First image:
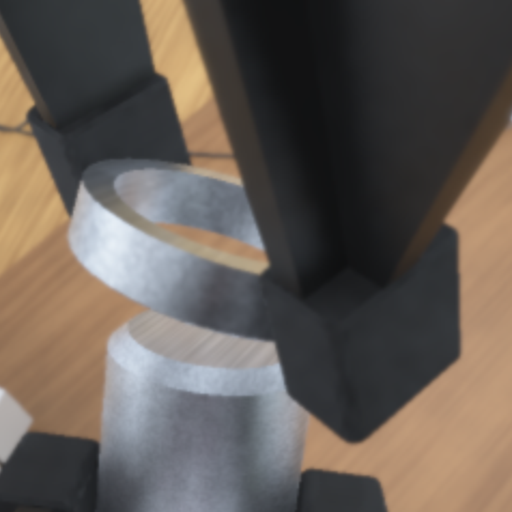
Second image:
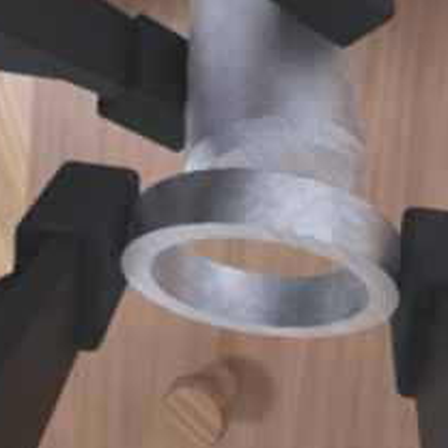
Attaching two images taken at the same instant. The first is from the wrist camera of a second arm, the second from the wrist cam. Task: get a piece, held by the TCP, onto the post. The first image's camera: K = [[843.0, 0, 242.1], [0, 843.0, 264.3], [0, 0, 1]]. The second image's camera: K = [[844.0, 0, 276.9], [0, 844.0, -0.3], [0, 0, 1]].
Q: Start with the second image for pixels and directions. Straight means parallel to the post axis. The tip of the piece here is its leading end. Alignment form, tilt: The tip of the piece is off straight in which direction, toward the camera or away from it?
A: The tip is off straight by 5° toward the camera.
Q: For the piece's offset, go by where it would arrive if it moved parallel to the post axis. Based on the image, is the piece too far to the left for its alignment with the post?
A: Yes
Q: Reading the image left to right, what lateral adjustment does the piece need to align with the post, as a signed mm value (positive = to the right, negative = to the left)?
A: +1.7 mm
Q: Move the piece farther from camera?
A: Yes
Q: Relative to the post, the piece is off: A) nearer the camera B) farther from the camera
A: A
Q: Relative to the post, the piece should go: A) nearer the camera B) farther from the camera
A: B
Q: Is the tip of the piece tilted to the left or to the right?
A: The tip is tilted to the right.
